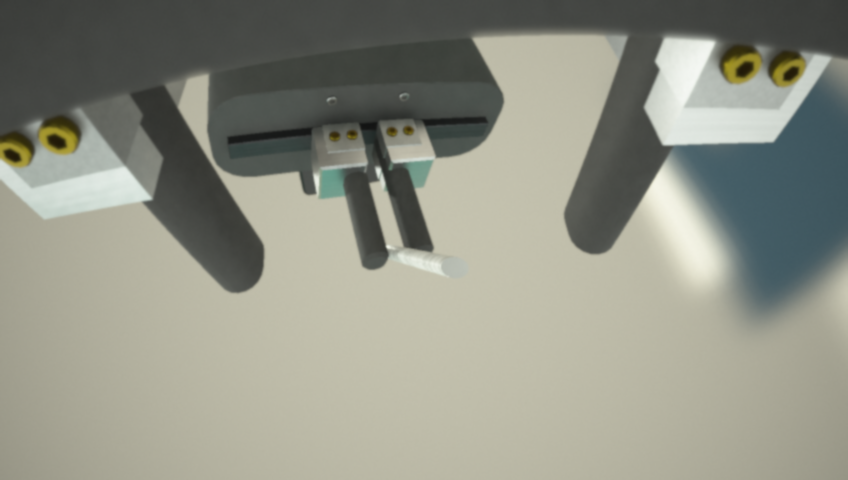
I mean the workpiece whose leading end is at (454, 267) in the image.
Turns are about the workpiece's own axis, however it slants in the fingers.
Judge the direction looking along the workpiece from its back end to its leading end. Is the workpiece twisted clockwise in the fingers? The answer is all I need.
no
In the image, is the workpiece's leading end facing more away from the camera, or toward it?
toward
